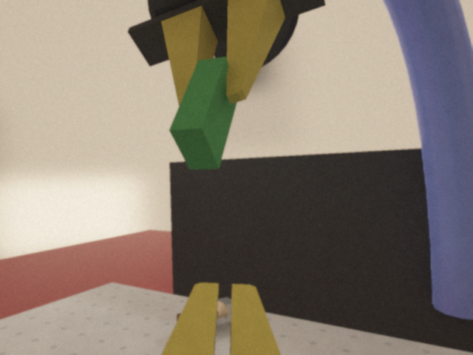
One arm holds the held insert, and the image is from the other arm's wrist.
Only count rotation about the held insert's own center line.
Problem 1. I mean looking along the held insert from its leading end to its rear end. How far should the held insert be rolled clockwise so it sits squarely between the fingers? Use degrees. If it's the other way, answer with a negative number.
-7.3

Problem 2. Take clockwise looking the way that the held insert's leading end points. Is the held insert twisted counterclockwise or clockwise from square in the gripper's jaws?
Counterclockwise

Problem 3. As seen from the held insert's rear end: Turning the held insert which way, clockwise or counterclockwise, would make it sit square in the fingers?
Clockwise
